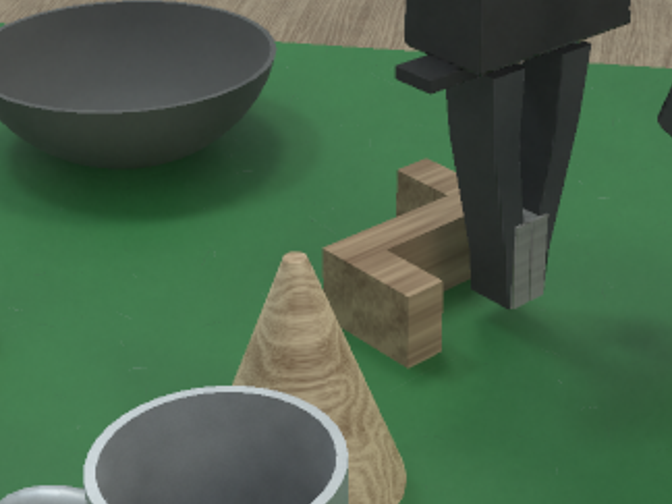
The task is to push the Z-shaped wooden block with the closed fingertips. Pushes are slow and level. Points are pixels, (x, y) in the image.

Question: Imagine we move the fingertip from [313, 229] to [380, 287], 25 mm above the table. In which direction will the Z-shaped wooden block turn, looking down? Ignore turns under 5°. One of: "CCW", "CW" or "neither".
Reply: CCW
